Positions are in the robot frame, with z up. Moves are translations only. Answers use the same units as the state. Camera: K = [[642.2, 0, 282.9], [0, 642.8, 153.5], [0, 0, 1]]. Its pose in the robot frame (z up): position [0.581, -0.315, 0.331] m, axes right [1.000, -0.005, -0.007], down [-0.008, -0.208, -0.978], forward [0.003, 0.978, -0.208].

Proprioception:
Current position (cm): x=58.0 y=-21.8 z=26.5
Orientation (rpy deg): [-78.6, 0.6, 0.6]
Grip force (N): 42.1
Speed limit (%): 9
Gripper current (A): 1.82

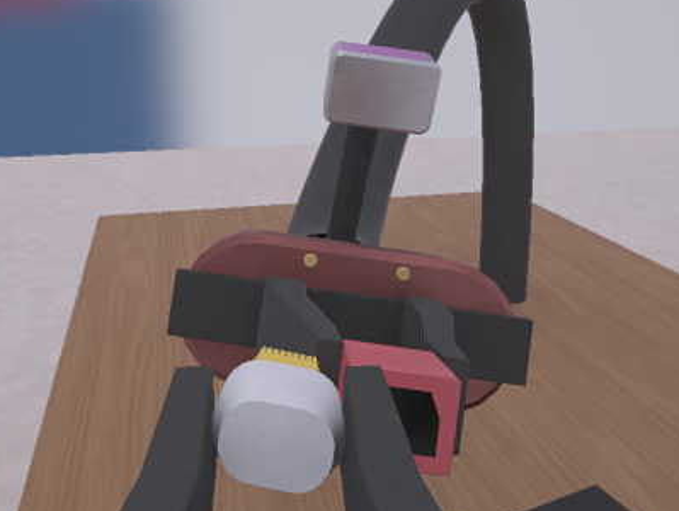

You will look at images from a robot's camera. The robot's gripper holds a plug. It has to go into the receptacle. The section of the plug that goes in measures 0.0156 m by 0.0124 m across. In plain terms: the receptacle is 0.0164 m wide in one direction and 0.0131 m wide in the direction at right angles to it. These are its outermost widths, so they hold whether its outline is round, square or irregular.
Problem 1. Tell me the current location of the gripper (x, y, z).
x=58.0 y=-21.8 z=26.5
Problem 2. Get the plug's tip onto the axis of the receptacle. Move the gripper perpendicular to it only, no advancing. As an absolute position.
x=60.4 y=-22.0 z=25.7
